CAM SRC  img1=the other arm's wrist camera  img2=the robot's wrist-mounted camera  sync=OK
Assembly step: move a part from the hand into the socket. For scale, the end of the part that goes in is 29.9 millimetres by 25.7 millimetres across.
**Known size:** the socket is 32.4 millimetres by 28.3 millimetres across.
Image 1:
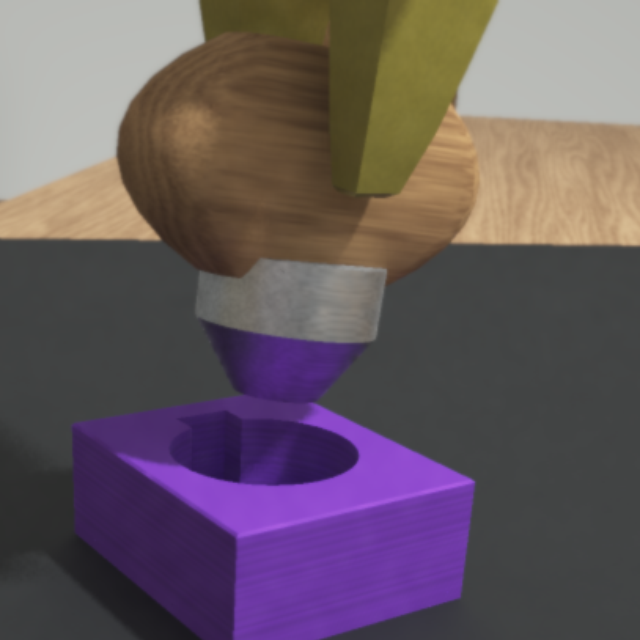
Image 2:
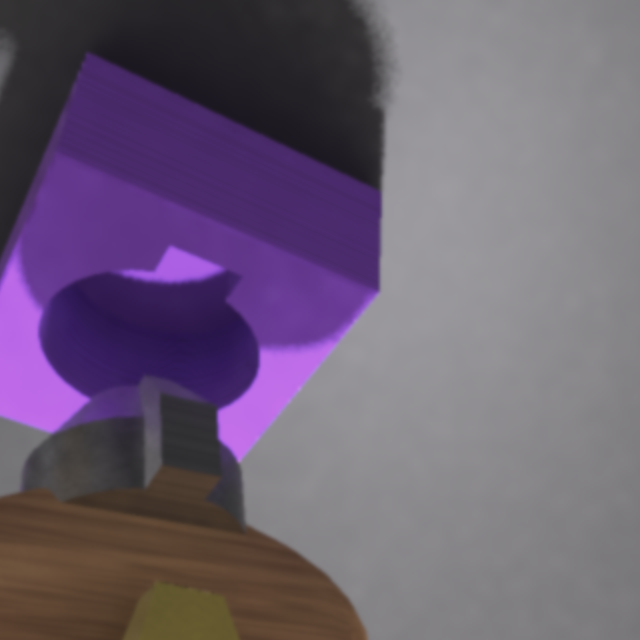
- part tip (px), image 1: (275, 393)
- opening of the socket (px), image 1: (264, 449)
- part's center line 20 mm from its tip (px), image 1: (295, 250)
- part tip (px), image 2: (133, 417)
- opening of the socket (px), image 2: (150, 350)
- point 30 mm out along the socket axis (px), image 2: (110, 550)
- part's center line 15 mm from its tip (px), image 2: (134, 519)
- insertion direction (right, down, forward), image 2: [0.02, -0.79, 0.61]
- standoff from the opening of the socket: 9.4 mm
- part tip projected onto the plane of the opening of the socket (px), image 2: (144, 360)
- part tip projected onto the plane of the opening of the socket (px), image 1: (272, 454)
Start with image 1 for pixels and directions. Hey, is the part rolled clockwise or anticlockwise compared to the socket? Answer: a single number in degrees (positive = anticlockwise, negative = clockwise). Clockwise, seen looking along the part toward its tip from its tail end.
0.0
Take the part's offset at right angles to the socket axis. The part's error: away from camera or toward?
Toward the camera.
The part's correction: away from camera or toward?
Away from the camera.
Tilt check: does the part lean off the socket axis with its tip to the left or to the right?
left
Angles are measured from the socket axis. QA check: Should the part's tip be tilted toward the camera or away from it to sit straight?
The tip should be tilted 7.3° away from the camera.
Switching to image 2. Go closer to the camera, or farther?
Closer.
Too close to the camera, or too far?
Too far.
